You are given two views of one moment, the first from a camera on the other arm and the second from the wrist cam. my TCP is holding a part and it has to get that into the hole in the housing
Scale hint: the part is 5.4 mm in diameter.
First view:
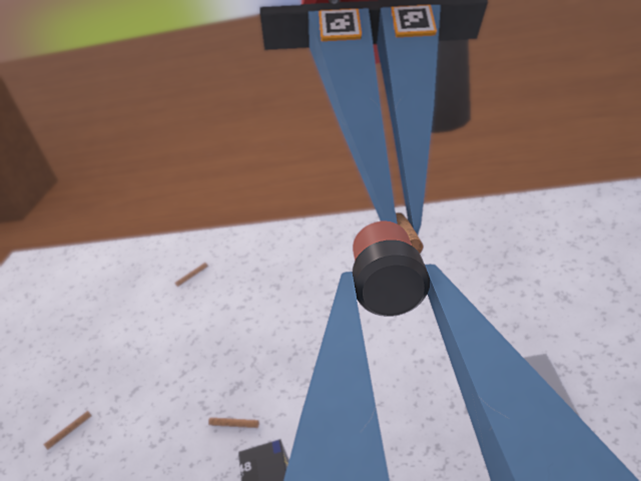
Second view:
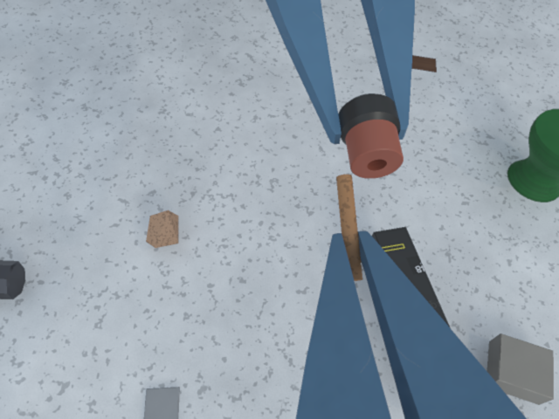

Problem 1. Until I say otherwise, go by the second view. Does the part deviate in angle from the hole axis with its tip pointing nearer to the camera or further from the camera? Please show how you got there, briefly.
If it were straight, the part would be seen about 58° from end-on
It's seen about 72° from end-on
Its back end leans 72 - 58 = 14° further from the camera, so its tip points nearer to the camera
=> nearer
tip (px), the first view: (415, 247)
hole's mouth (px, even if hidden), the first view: (380, 245)
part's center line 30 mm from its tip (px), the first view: (400, 222)
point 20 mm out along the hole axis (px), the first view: (372, 215)
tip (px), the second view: (344, 176)
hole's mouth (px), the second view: (376, 165)
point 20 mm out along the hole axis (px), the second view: (387, 217)
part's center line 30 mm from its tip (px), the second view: (352, 264)
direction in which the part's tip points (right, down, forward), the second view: [-0.06, -0.97, 0.25]
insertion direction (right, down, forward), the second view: [-0.07, -0.88, 0.47]
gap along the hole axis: 1.8 mm
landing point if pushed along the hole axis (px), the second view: (343, 172)
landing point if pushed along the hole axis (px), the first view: (416, 250)
